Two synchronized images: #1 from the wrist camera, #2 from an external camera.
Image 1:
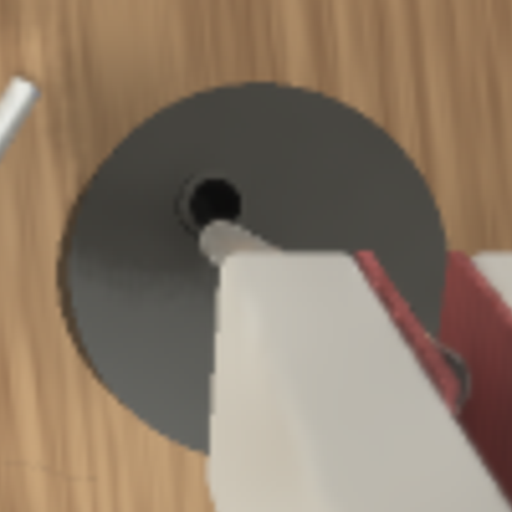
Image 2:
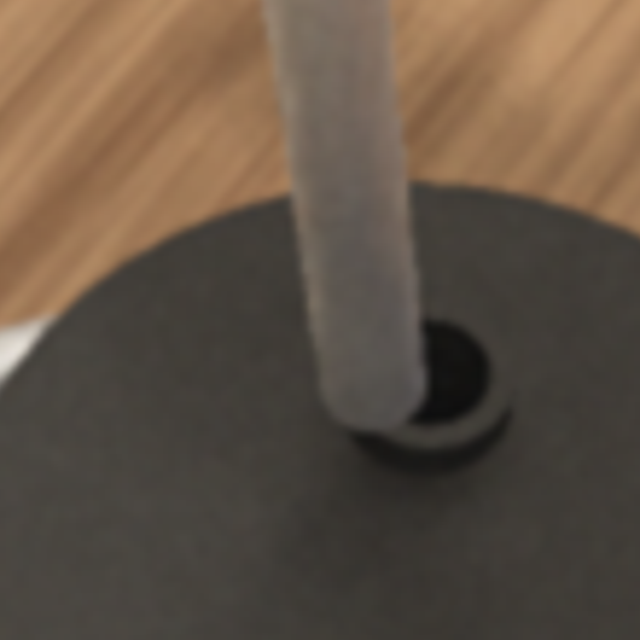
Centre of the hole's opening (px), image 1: (215, 204)
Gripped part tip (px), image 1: (221, 241)
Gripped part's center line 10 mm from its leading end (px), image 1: (231, 248)
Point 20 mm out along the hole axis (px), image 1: (237, 196)
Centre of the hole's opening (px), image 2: (428, 372)
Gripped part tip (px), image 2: (372, 384)
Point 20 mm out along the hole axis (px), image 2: (444, 197)
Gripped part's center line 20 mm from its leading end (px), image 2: (355, 236)
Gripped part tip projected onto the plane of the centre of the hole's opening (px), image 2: (369, 431)
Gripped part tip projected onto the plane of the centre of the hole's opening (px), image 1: (215, 242)
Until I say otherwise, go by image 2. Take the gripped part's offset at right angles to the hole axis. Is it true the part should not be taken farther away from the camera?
No
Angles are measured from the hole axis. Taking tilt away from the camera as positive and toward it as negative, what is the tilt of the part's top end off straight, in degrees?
-6°
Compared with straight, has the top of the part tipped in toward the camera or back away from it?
It has tipped 6 degrees in toward the camera.
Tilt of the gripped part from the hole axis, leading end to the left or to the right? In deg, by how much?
5° right
